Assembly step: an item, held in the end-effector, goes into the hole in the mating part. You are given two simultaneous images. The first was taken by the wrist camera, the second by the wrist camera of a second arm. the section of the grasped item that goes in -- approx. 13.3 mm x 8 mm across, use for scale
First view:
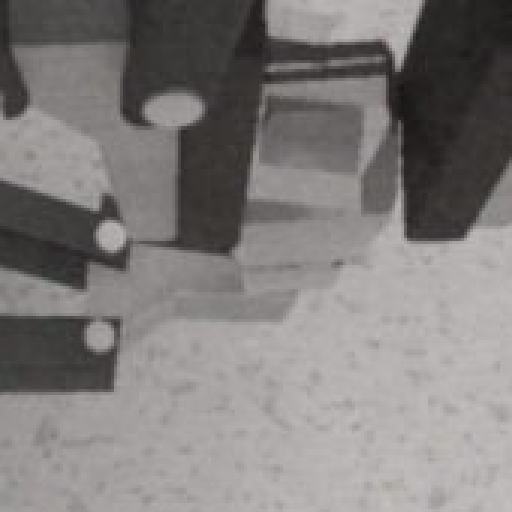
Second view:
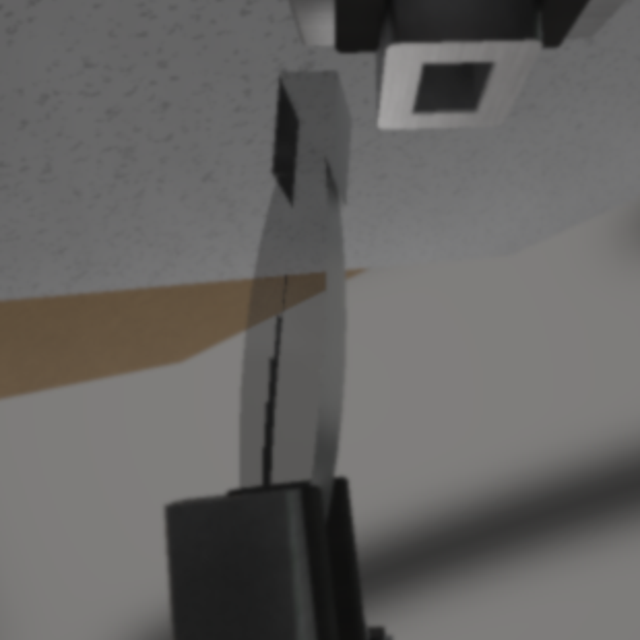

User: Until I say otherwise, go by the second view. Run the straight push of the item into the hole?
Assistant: No. Swing the item's back end 5° right, pivoting on its tip. Turn it 9° clockwise, as seen from its back end. Shift the item 19.1 mm right and 2.6 mm to the far side. Then slide it straight in.
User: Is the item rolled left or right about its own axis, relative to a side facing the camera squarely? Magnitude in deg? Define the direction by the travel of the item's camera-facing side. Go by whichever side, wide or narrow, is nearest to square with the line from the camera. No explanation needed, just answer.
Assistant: left, 13°
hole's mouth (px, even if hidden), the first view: [311, 134]
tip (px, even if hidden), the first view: [288, 264]
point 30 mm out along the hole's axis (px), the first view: [336, 25]
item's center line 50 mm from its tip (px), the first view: [312, 151]
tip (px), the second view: [317, 94]
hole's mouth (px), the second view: [451, 89]
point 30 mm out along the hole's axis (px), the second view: [460, 294]
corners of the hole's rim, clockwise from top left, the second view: [424, 64], [494, 62], [475, 112], [413, 113]
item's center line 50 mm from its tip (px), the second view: [292, 445]
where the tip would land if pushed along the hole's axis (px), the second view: [317, 89]
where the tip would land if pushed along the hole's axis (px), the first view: [287, 265]
